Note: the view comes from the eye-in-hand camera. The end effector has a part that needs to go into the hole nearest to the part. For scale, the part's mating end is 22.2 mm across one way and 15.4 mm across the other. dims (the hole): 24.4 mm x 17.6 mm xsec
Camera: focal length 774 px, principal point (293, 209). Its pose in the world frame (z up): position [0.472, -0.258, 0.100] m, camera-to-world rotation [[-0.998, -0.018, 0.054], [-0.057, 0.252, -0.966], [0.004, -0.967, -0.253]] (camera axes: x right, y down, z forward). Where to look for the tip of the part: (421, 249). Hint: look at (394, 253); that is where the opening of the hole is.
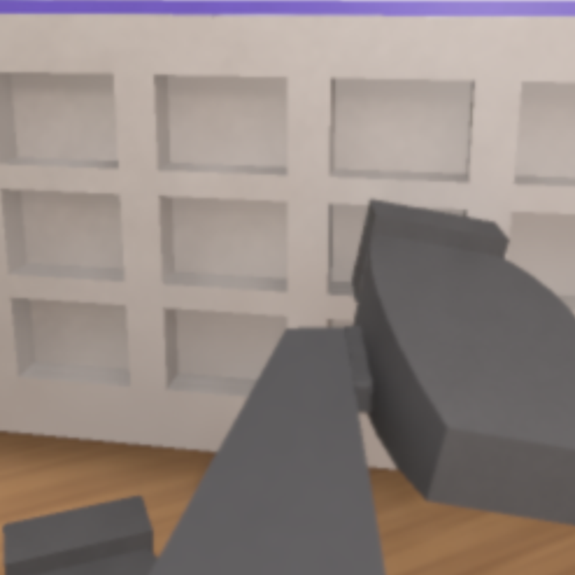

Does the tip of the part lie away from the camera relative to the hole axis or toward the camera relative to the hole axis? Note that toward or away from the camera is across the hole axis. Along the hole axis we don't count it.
Toward
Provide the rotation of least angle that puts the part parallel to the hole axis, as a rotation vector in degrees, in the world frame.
[3, 0, -10]
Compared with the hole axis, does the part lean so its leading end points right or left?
Left
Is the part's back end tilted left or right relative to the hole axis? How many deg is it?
Right, 10°
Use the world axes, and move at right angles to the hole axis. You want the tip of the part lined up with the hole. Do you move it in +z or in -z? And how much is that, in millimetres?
-z, 2 mm
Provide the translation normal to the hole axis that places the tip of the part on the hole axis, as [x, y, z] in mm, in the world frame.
[4.6, -0.5, -1.7]
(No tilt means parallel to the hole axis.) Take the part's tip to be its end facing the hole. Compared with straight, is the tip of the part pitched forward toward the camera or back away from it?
The tip is pitched forward toward the camera.
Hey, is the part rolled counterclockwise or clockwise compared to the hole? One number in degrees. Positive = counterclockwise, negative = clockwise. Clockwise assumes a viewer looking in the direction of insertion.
-11
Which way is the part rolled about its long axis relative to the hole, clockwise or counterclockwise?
Clockwise
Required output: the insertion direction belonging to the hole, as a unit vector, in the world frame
[-0.11, -0.99, 0.00]
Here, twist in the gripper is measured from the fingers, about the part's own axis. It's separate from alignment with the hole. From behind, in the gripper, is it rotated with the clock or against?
with
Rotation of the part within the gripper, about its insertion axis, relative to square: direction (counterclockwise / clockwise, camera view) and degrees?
clockwise, 11°
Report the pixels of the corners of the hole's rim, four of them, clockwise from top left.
(328, 203), (466, 209), (460, 303), (327, 294)
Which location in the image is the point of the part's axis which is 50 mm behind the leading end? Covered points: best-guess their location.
(489, 398)
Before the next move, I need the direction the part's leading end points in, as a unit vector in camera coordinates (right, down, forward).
[0.00, -0.30, 0.96]
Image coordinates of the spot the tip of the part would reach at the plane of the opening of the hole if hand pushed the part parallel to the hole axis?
(421, 245)
